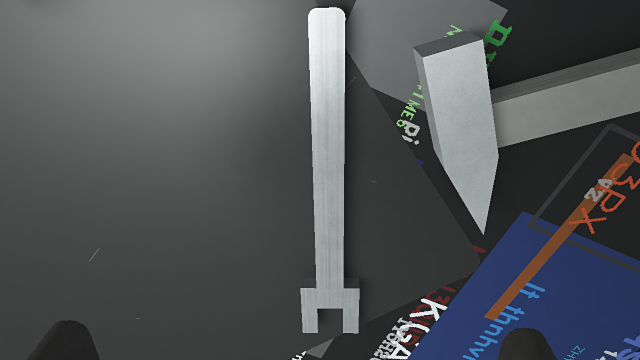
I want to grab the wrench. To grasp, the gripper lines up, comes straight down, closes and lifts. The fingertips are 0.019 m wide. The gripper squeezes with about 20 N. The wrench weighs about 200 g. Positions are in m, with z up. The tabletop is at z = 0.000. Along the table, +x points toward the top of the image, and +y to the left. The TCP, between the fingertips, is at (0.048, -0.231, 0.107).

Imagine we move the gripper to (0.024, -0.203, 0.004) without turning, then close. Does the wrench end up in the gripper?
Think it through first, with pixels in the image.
Open fingertips: (155, 214) and (362, 216)
Their height above the table: 0.004 m
Way in: clear.
The fingers overlap it by 0.005 m from their tips.
Width at the pads: 0.014 m
Once gripped, the pads press on it head-on.
Weight: about 200 g
Center of mass: (329, 212), 0.003 m horizontally from the middle of where it's gripped
The pads can hold that.
Answer: Yes.

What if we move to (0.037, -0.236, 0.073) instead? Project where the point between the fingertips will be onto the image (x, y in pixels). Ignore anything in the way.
(315, 289)

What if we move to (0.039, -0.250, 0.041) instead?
(354, 233)
